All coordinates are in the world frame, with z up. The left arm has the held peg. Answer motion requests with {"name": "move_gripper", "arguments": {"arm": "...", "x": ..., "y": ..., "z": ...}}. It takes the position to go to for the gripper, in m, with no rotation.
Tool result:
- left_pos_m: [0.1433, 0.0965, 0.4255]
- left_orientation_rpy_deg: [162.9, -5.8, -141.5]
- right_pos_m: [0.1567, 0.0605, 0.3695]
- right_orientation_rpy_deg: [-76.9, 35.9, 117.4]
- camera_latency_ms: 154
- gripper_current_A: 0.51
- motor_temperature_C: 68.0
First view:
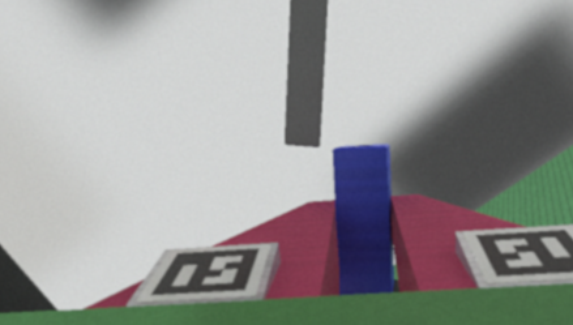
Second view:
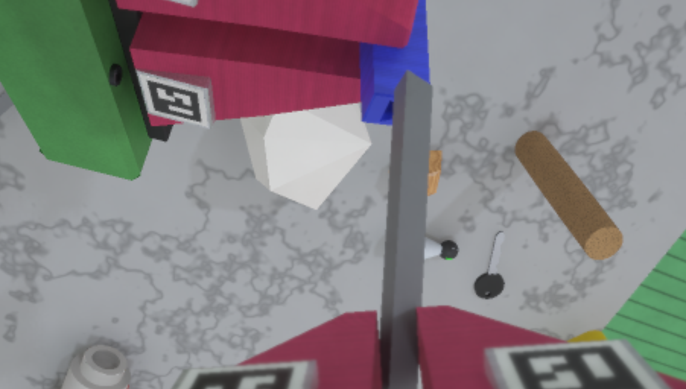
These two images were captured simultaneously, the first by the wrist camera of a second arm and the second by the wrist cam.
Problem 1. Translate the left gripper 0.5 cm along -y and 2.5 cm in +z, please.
{"name": "move_gripper", "arguments": {"arm": "left", "x": 0.1433, "y": 0.0915, "z": 0.4505}}
